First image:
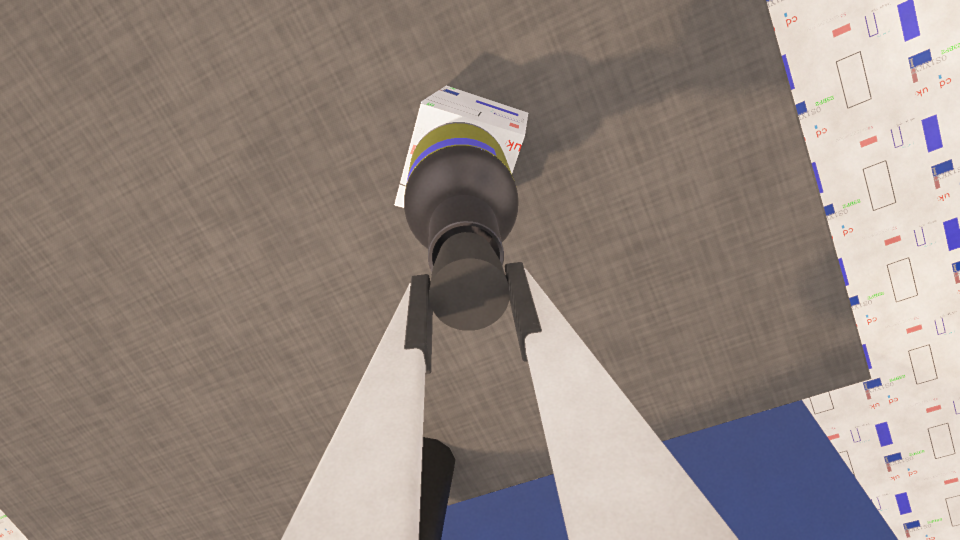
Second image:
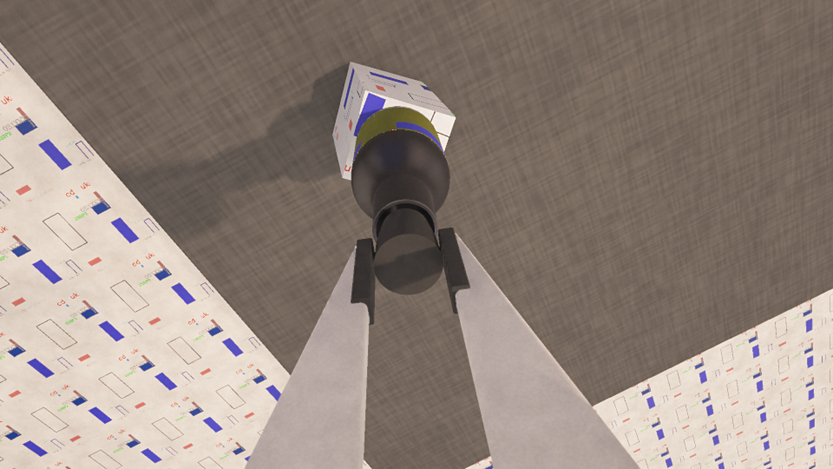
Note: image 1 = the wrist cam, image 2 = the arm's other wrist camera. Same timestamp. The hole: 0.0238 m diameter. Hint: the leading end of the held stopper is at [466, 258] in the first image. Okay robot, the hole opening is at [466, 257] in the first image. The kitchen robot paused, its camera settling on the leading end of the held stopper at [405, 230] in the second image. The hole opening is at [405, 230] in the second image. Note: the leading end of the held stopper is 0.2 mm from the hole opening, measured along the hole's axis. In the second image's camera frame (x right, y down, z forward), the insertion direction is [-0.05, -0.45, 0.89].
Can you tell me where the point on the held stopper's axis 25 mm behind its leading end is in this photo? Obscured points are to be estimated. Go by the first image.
[469, 290]

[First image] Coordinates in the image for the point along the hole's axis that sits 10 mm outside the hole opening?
[467, 269]

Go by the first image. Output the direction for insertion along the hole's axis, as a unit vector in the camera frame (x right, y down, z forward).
[-0.05, -0.43, 0.90]

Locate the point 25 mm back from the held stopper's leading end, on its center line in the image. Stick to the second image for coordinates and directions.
[408, 260]

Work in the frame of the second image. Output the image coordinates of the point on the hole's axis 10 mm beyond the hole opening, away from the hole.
[406, 241]

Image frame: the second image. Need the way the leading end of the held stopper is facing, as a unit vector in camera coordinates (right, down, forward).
[-0.06, -0.45, 0.89]

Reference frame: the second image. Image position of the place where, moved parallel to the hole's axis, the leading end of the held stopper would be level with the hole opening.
[405, 230]

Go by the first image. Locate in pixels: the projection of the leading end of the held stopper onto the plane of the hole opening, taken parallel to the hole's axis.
[466, 257]
